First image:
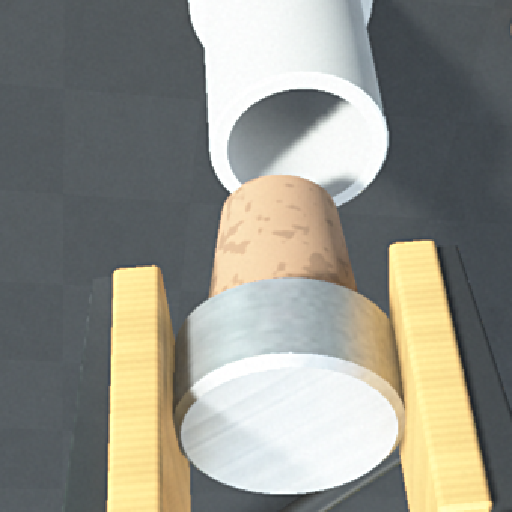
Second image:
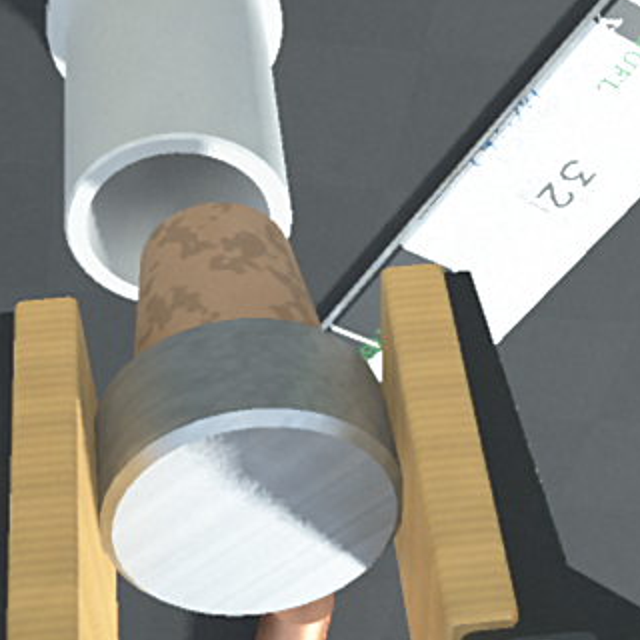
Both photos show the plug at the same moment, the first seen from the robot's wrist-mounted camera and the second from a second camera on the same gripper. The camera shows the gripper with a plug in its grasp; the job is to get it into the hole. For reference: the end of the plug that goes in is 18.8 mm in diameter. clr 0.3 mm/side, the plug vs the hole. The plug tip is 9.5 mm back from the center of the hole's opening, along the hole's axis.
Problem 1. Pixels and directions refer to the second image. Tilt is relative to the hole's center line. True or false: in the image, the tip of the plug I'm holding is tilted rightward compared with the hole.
False

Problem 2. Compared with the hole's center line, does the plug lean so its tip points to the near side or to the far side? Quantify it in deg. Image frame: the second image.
2° to the far side

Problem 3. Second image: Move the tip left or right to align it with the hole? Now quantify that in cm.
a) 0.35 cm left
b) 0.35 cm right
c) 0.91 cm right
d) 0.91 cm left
a

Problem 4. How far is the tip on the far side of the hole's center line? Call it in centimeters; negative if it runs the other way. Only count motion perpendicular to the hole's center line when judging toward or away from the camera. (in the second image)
-0.33
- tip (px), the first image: (279, 218)
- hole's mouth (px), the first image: (299, 149)
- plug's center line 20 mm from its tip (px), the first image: (285, 335)
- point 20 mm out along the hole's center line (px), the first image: (312, 253)
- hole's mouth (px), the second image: (178, 226)
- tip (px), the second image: (216, 263)
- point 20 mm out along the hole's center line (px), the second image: (188, 364)
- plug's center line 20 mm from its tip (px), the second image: (237, 405)
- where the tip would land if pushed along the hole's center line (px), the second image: (210, 199)
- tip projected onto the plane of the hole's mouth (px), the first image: (274, 170)

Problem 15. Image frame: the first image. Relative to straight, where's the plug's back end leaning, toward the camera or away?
It's leaning away from the camera.

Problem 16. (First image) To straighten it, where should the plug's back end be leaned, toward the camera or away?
It should be leaned toward the camera.
